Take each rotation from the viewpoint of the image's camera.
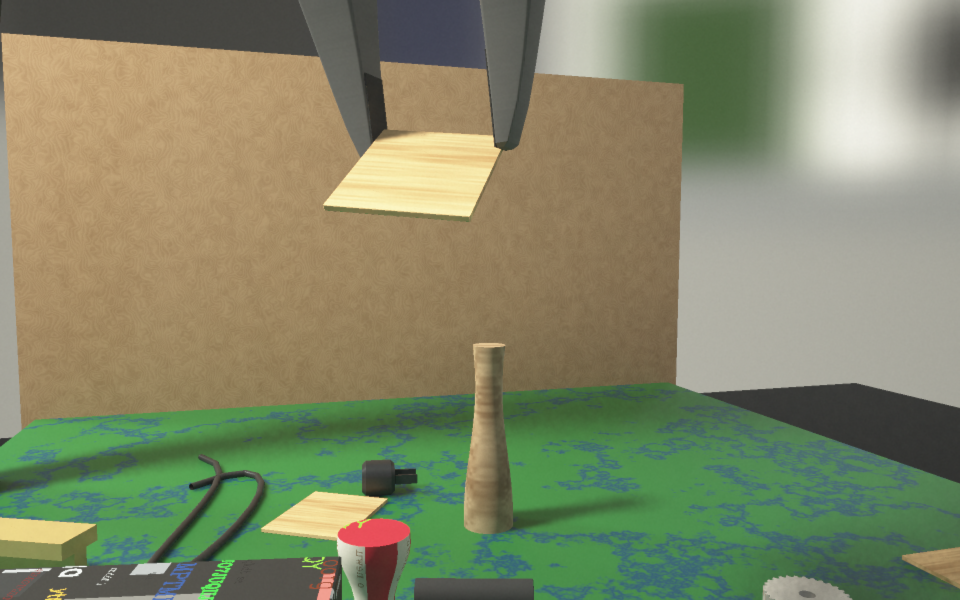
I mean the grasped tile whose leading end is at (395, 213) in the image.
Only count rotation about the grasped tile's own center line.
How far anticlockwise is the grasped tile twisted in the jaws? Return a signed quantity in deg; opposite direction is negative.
-13

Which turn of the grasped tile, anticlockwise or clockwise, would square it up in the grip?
Anticlockwise
